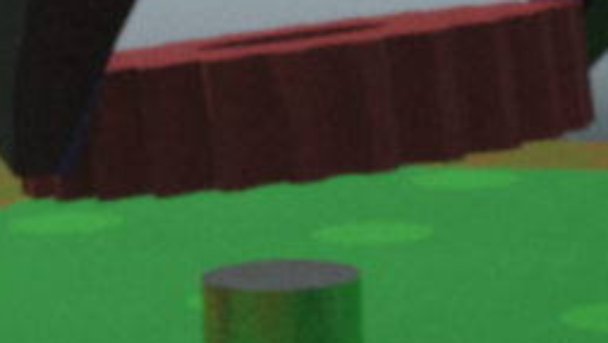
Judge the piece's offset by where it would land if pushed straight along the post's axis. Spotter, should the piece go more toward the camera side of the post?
No

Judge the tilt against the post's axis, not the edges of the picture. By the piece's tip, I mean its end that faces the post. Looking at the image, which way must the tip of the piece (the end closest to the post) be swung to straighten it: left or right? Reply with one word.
left

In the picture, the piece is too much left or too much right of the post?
Too much right

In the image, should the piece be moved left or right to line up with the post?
Left

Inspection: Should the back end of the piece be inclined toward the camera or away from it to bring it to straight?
The back end should be inclined 3.4° toward the camera.

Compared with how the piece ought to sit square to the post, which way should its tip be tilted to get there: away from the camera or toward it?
Away from the camera

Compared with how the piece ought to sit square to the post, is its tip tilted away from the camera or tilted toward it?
Toward it
